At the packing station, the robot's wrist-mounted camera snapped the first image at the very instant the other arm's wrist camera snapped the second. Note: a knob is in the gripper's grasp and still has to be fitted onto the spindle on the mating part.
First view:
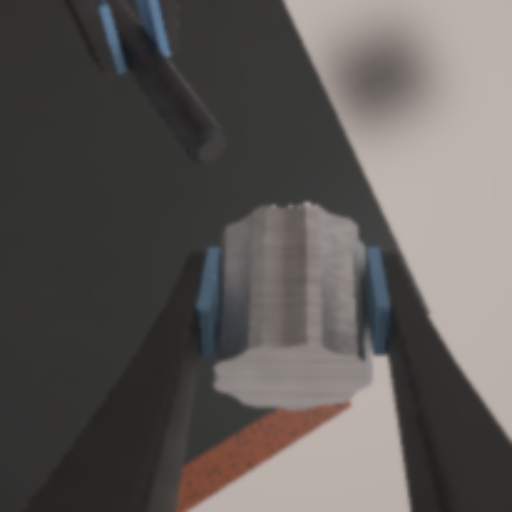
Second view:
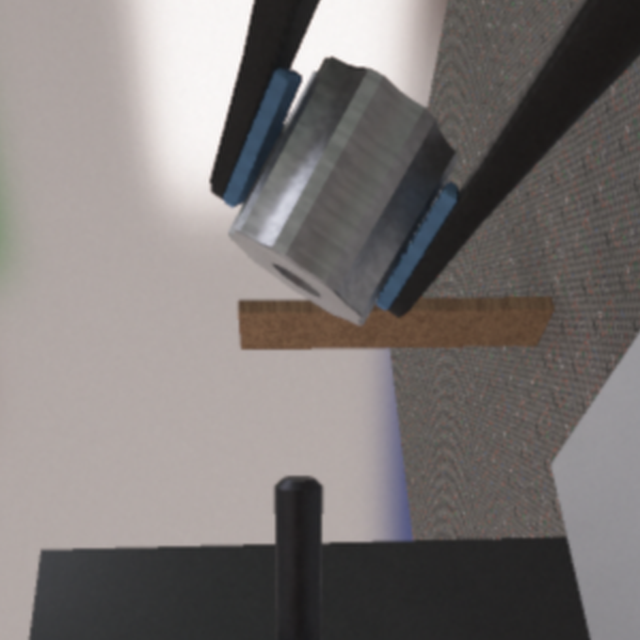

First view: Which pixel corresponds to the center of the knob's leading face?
[292, 244]
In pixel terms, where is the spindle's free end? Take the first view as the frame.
[210, 150]
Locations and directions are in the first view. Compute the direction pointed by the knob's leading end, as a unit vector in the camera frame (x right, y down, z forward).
[-0.01, -0.79, 0.61]
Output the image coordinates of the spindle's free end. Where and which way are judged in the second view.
[298, 478]
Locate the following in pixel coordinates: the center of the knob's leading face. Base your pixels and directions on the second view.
[296, 280]
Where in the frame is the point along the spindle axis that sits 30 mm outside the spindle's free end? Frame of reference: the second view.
[298, 285]
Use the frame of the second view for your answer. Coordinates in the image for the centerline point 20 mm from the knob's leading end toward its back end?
[369, 150]
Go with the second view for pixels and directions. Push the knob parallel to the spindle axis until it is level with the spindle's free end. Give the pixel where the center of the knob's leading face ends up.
[297, 482]
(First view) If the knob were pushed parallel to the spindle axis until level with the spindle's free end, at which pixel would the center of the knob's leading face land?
[209, 133]
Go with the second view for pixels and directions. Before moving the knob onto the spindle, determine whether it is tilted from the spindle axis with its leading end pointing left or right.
left
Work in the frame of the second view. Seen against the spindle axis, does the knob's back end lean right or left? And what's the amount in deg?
right, 31°
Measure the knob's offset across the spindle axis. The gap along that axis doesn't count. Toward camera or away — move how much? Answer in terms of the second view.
4.7 mm away from the camera.
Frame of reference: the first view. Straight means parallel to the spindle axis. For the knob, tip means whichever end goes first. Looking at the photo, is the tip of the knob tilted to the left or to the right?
To the right.
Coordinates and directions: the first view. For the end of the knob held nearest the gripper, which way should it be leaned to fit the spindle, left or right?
right
